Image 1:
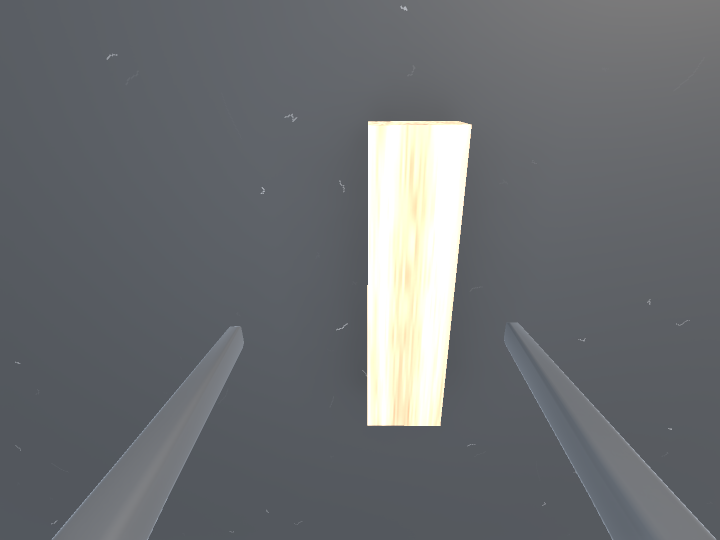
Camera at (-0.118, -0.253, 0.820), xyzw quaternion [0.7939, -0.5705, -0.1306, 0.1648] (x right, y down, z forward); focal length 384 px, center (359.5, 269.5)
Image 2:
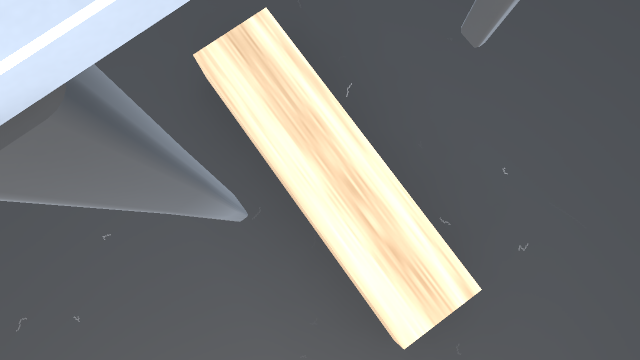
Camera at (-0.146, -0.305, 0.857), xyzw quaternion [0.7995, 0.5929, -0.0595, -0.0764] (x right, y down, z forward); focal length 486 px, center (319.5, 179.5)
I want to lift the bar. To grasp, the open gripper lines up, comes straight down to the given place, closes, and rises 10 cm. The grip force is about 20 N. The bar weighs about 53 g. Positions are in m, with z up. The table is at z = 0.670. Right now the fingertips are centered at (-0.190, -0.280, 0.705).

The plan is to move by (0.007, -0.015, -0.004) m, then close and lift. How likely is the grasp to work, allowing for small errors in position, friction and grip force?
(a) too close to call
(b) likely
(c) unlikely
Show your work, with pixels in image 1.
Open fingertips: (291, 323) and (549, 319)
Their height above the table: 0.031 m
Way in: clear.
Between the pads: nothing. They close 0.009 m short of it.
Answer: c

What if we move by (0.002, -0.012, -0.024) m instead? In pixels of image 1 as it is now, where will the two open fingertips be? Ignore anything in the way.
(289, 307) and (515, 303)

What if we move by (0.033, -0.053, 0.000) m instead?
(413, 300) and (694, 296)
